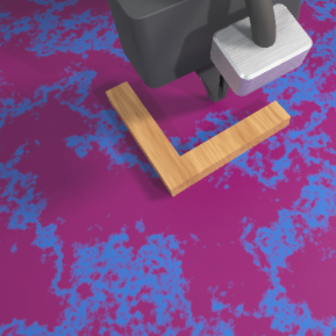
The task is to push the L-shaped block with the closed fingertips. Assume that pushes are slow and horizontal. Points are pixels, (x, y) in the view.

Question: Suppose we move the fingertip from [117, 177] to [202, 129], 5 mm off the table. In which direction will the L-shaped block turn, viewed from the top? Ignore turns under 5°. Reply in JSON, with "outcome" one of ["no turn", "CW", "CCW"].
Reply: {"outcome": "no turn"}
